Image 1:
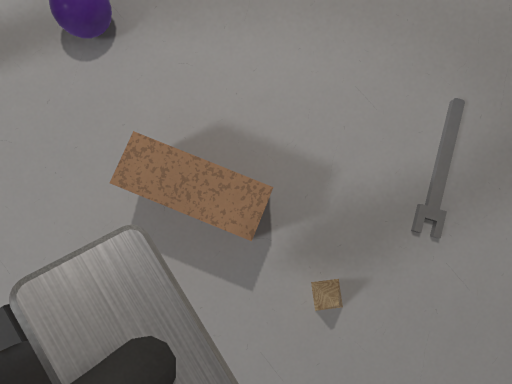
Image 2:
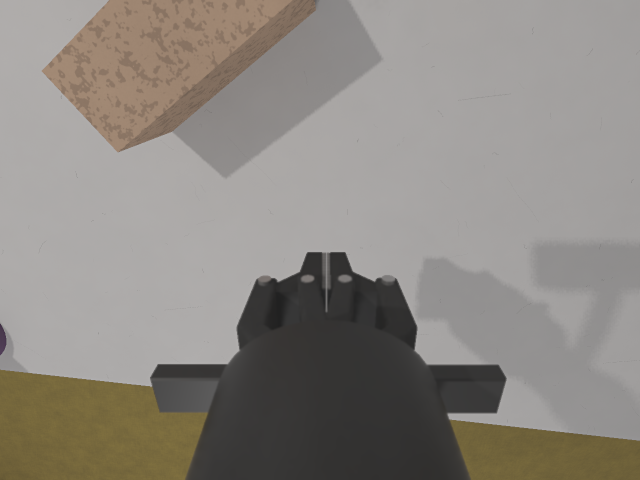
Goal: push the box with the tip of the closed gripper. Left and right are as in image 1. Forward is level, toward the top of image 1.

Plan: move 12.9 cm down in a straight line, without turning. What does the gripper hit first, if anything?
Nothing
